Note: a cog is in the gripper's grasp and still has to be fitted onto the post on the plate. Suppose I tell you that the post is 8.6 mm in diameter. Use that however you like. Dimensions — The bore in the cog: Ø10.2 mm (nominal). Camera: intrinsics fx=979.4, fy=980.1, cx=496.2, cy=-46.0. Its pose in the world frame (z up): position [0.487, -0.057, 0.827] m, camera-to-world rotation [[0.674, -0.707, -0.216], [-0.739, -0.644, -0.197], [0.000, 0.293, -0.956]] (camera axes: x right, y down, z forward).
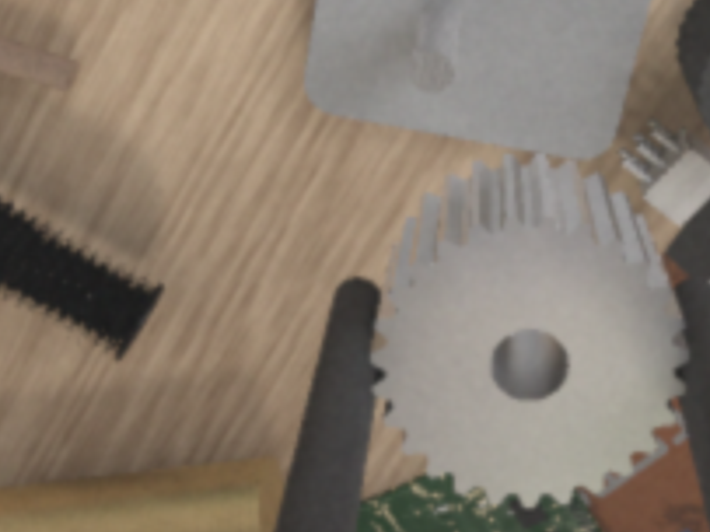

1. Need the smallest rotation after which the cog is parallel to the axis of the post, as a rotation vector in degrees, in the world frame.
[5, -6, 0]
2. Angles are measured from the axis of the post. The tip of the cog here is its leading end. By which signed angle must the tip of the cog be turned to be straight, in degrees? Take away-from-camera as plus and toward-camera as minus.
-7°
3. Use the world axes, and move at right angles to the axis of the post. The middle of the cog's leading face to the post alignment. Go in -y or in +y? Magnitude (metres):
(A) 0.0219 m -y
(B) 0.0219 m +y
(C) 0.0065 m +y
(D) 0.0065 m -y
B
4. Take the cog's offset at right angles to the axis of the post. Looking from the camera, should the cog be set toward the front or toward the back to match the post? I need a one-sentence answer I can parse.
It should be set toward the front.
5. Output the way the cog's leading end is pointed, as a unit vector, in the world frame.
[-0.10, -0.08, -0.99]
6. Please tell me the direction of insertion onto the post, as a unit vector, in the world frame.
[0.00, 0.00, -1.00]
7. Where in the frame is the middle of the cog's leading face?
(524, 283)
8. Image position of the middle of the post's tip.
(431, 72)
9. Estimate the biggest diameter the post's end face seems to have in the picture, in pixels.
45 px
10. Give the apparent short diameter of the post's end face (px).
41 px
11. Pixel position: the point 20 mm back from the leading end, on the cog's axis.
(529, 360)
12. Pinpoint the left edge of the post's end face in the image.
(409, 71)
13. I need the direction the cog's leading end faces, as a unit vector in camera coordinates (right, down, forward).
[-0.01, -0.17, 0.99]
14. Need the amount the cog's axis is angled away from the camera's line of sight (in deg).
28°
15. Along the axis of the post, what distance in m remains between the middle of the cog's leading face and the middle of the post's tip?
0.0453 m
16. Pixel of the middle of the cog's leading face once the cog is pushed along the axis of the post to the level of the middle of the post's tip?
(517, 140)
